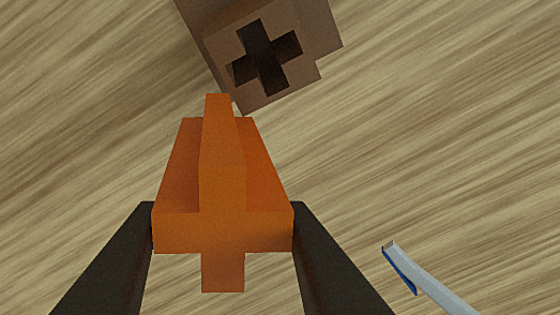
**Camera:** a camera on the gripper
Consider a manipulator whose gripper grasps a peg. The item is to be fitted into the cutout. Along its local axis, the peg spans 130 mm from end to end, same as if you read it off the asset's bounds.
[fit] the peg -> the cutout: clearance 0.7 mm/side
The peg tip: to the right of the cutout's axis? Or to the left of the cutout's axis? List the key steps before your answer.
Leading end at [217, 127], cutout at [263, 59]
Gap along the axis ≈ 5.6 mm
Pushed straight in, it lands at [217, 123]
Its miss has a component of 56.2 px to the left
Scale that way ≈ 1.79 px/mm
Offset = 56.2 / 1.79 = 31.4 mm
=> Left

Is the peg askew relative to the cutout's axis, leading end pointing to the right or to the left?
Left

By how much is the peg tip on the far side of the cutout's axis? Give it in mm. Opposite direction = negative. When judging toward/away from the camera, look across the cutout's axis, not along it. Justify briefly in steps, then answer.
Leading end at [217, 127], cutout at [263, 59]
Gap along the axis ≈ 5.6 mm
Pushed straight in, it lands at [217, 123]
Its miss has a component of 54.6 px further from the camera
Scale that way ≈ 1.72 px/mm
Offset = 54.6 / 1.72 = 31.7 mm
=> 31.7

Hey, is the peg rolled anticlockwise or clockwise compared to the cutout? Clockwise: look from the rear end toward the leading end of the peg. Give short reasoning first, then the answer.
Across its leading end, its midline runs from [183, 128] to [251, 127]
Matched to the cutout, that would run from [187, 143] to [248, 111]
So it's rolled about 27° clockwise
=> Clockwise

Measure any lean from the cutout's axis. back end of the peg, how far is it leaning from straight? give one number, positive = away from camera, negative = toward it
-10°
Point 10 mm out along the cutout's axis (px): [265, 64]
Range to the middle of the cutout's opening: 23.5 cm
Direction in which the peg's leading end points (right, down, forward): [-0.02, -0.35, 0.94]
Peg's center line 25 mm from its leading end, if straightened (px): [218, 147]
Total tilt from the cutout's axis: 10 degrees
